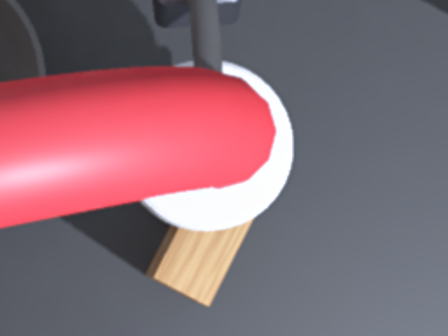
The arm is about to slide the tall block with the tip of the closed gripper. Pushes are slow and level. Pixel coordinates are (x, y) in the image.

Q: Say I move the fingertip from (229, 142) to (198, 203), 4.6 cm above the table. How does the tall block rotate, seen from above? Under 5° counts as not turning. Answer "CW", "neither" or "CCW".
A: CCW
